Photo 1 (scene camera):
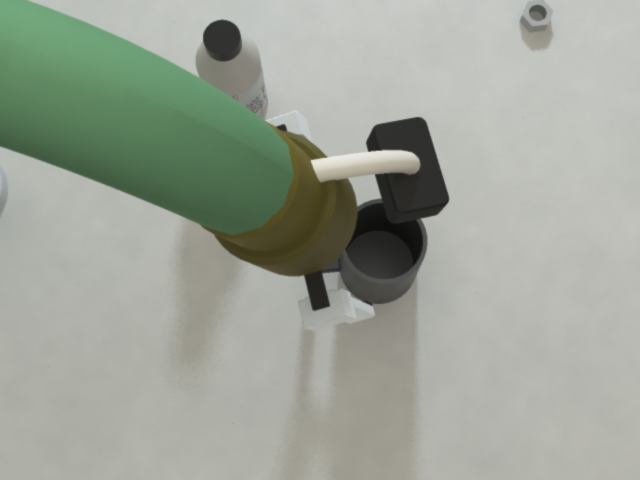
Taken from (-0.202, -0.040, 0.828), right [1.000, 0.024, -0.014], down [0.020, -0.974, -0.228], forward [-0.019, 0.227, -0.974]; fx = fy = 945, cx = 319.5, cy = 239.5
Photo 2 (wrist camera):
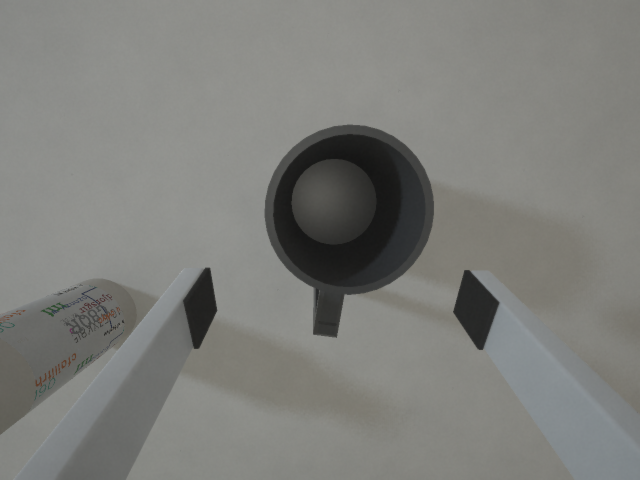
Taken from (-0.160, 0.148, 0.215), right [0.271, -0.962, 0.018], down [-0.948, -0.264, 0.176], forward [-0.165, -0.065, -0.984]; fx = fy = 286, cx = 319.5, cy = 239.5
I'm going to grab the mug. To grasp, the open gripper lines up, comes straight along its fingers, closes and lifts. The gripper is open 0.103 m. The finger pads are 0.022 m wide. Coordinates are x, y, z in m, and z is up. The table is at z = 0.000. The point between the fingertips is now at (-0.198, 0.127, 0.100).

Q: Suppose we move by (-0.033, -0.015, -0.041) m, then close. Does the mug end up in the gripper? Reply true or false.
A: true
